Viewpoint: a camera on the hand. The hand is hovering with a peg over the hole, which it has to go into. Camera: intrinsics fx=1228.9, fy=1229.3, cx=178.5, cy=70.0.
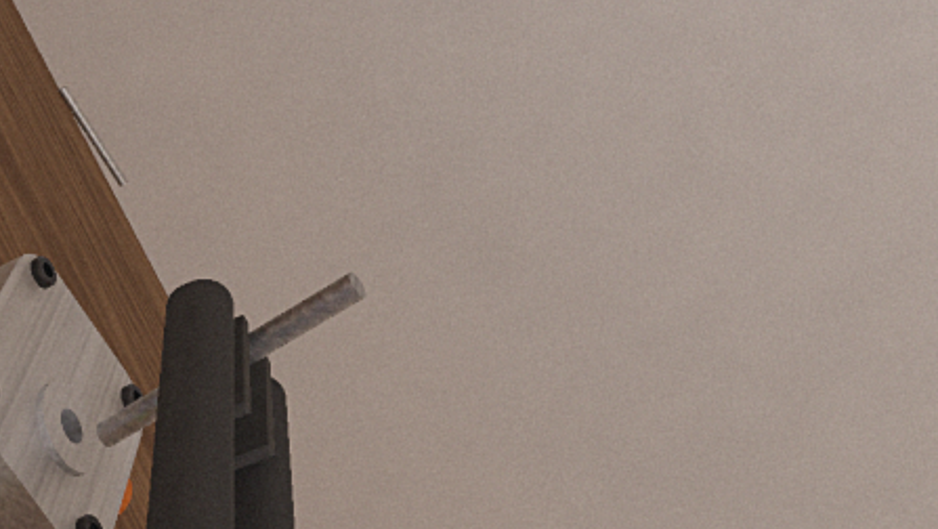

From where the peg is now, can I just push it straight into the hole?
No. Tilt the peg's back end 6 deg toward the bottom of the picture and 3 deg to the far side, pivoting on its tip. Move the peg 3.6 mm toward the top of the picture and 2.3 mm to the far side. Then guide it straight in.
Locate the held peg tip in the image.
[105, 434]
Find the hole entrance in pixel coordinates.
[71, 426]
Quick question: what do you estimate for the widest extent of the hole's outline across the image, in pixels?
38
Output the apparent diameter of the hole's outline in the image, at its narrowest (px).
18
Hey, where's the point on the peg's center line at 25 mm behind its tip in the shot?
[222, 365]
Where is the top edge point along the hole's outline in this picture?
[64, 408]
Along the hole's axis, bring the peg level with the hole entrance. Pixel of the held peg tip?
[73, 449]
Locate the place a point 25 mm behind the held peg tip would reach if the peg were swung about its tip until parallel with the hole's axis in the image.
[232, 378]
